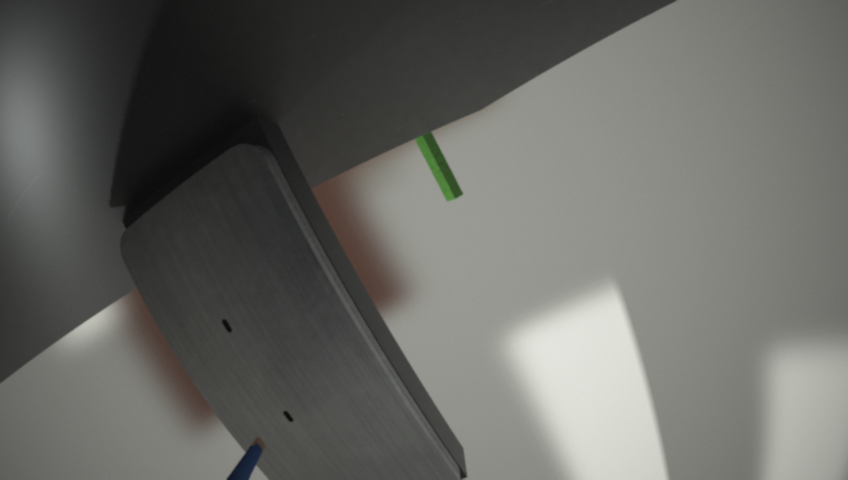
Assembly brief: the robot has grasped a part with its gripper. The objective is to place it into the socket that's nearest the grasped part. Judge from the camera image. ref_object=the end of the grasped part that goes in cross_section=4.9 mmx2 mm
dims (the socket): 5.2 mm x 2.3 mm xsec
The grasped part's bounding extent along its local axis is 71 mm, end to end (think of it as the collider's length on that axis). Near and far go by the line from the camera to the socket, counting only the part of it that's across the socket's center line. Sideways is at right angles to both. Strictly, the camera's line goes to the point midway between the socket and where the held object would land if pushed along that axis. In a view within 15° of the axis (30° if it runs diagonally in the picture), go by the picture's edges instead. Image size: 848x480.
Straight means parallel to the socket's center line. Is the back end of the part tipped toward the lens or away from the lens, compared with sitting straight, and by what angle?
Toward the lens, 18°
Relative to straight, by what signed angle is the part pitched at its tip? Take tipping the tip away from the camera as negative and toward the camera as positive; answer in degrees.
-18°
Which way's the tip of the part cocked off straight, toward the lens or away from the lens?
Away
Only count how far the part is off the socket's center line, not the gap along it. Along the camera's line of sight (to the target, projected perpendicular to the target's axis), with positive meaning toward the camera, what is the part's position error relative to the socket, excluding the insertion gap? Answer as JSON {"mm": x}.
{"mm": -6}
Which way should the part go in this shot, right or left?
It should go right.
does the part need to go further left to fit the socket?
no
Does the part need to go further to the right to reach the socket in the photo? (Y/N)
Y
